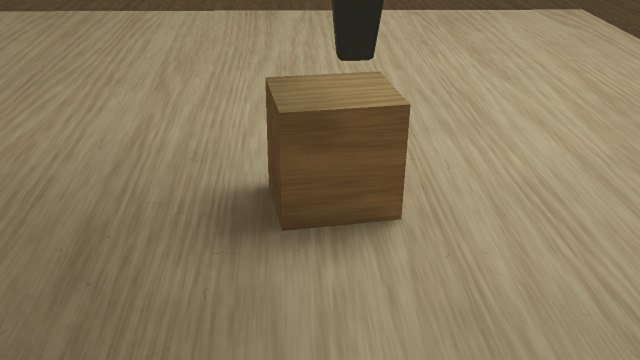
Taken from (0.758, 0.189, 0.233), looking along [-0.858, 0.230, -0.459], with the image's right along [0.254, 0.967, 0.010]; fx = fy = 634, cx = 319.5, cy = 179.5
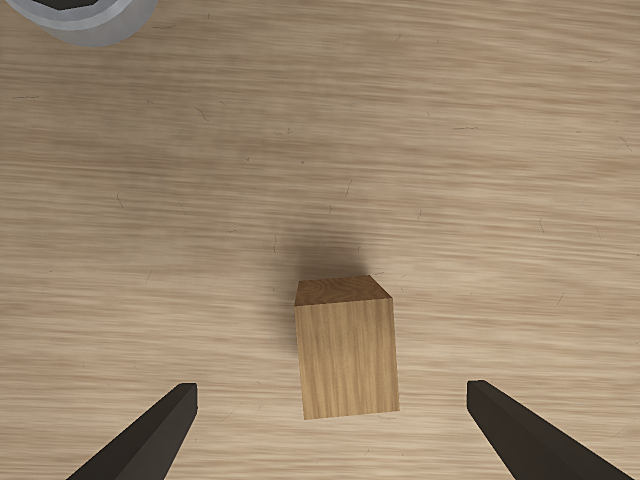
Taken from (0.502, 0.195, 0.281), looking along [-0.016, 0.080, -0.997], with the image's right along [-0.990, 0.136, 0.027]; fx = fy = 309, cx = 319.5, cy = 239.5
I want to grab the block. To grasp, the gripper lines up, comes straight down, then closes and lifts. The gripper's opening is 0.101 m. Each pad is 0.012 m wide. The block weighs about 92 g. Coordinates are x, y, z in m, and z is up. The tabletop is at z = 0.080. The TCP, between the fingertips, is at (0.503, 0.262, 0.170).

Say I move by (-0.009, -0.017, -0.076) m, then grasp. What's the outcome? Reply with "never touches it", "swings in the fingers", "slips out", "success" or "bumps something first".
success
